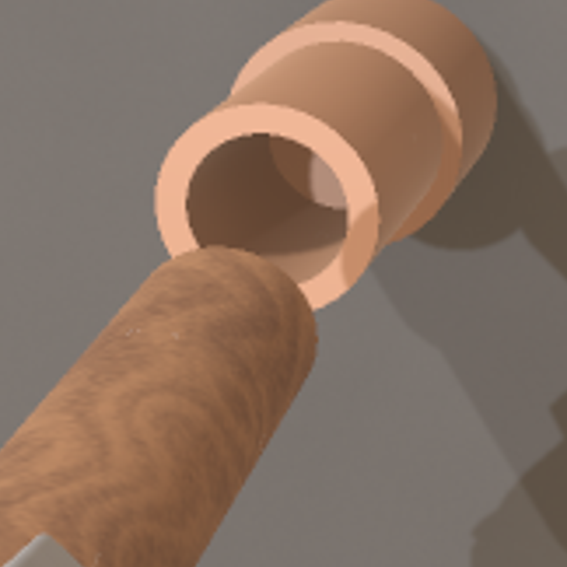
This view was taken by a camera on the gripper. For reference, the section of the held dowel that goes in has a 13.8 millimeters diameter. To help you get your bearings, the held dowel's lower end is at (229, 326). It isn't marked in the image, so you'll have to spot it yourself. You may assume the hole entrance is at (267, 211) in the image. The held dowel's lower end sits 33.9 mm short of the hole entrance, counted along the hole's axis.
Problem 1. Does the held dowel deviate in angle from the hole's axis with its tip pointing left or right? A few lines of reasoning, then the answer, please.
Tip at (229, 326)
30 mm back along its center line: (98, 509)
If it were straight, that would be at (77, 491)
The difference has a component of 18.5 px right
At about 15.99 px/mm, that's 18.5 / 15.99 = 1.2 mm
Its rear end leans asin(1.2 / 30) = 2° that way, so its tip points left
So: left
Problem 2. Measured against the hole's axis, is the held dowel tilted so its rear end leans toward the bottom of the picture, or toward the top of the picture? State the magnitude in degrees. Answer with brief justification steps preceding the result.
Tip at (229, 326)
30 mm back along its center line: (98, 509)
If it were straight, that would be at (77, 491)
The difference has a component of 19.3 px toward the bottom of the picture
At about 14.77 px/mm, that's 19.3 / 14.77 = 1.3 mm
Its rear end leans asin(1.3 / 30) = 2° that way, so its tip points toward the top of the picture
So: 2° down
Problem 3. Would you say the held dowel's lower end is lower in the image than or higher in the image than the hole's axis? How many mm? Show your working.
Tip at (229, 326), hole at (267, 211)
Gap along the axis ≈ 33.9 mm
Pushed straight in, it lands at (347, 198)
Its miss has a component of 12.5 px toward the top of the picture
Scale that way ≈ 10.53 px/mm
Offset = 12.5 / 10.53 = 1.2 mm
So: 1.2 mm higher
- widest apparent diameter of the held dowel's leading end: 153 px
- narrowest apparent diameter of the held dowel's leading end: 134 px
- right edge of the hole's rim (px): (348, 211)
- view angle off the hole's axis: 24°
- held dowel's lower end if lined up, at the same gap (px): (133, 341)
